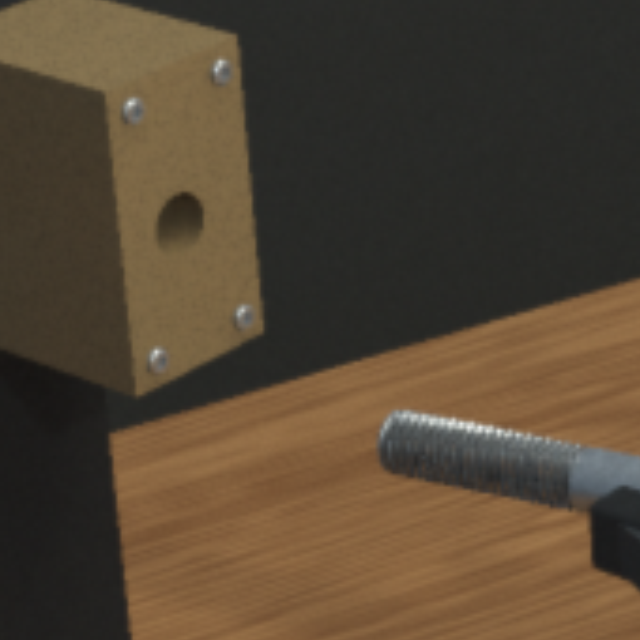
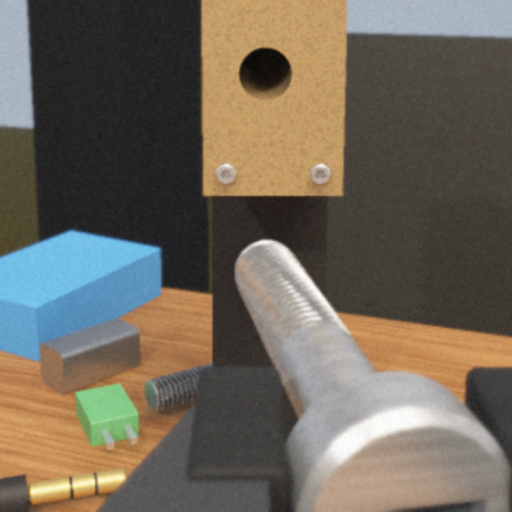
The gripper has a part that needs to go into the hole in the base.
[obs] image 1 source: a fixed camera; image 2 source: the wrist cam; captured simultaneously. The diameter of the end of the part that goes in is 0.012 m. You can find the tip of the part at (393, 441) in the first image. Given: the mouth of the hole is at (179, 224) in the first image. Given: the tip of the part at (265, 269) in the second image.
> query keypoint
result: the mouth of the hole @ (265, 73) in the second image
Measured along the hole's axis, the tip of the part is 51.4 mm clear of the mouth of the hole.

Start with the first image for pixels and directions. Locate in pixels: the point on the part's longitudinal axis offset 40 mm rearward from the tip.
(586, 479)
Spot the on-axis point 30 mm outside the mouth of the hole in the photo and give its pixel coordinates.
(296, 261)
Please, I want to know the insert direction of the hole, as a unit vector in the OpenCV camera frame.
[-0.77, -0.19, 0.61]
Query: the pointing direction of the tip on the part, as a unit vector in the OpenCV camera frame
[-0.87, -0.11, 0.48]
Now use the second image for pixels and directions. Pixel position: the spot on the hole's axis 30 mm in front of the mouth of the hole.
(267, 92)
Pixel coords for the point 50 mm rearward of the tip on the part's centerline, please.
(338, 395)
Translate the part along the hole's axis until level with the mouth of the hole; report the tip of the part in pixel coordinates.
(263, 196)
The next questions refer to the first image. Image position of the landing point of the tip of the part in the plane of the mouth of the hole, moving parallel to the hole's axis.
(192, 370)
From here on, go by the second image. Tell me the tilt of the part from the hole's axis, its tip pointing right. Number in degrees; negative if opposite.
-10.2
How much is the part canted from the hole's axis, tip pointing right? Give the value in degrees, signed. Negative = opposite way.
-10.2
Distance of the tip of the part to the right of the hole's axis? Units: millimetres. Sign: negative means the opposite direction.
0
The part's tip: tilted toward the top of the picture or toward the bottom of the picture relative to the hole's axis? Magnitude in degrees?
Down, 1.0 deg
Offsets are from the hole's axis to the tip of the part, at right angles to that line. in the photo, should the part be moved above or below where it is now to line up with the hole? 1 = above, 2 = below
1
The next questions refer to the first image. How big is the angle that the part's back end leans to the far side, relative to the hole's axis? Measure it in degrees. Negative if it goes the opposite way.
+7.9
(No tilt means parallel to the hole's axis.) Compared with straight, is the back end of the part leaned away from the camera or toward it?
Away from the camera
